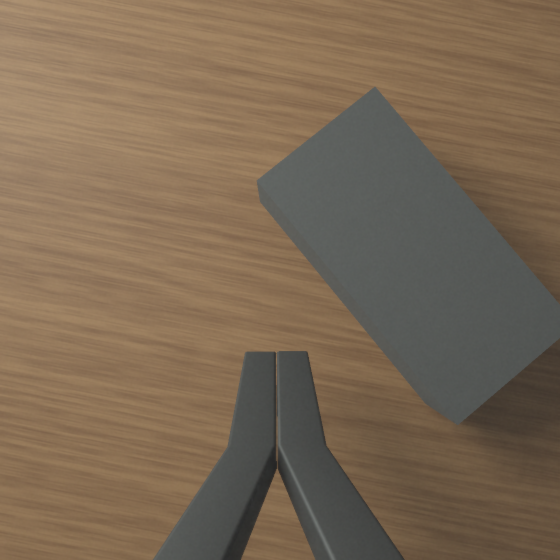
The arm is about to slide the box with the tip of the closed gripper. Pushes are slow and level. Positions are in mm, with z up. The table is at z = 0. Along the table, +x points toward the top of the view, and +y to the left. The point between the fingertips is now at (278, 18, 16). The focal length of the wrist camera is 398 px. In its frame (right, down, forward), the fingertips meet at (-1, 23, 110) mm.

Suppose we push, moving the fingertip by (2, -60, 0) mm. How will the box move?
It slides, and turns counterclockwise by about 30° (seen from above).

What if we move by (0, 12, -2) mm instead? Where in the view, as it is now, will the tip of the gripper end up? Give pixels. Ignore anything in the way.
(234, 363)
